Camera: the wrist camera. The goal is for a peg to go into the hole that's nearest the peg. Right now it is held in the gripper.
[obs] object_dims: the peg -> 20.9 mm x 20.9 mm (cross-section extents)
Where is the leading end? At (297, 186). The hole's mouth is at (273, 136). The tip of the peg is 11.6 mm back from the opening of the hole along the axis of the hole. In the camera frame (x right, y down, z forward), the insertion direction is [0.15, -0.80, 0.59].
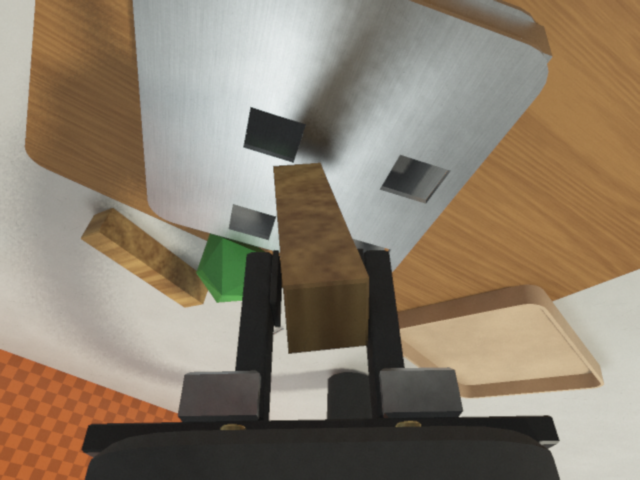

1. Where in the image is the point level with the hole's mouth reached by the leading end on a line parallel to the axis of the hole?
(302, 168)

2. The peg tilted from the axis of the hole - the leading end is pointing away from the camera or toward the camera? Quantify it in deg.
Away, 30°

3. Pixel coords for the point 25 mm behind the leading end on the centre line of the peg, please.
(302, 207)

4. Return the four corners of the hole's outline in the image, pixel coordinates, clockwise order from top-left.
(250, 106), (306, 124), (293, 163), (242, 147)

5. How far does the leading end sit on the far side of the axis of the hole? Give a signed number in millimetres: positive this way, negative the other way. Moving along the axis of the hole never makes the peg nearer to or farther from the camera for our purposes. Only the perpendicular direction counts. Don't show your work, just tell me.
+13.5

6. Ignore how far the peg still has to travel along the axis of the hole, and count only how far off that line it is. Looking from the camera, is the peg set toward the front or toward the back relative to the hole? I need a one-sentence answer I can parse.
It is set toward the back.

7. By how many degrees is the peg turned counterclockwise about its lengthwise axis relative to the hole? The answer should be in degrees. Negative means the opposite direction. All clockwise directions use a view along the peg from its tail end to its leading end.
+18

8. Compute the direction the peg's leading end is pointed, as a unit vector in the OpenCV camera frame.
[-0.12, -0.44, 0.89]

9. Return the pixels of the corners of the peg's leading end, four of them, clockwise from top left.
(274, 166), (318, 163), (320, 204), (277, 207)

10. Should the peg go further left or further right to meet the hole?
left

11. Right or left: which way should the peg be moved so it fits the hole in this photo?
left

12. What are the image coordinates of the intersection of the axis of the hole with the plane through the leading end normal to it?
(267, 154)

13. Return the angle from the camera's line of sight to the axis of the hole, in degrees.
43°

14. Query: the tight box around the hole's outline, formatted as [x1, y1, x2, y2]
[242, 106, 306, 163]

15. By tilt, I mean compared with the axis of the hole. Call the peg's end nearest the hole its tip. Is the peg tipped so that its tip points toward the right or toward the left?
Its tip points toward the left.

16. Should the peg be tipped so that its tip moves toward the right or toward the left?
Its tip should move toward the right.

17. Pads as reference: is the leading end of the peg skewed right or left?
Left

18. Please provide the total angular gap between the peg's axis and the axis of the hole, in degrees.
31°
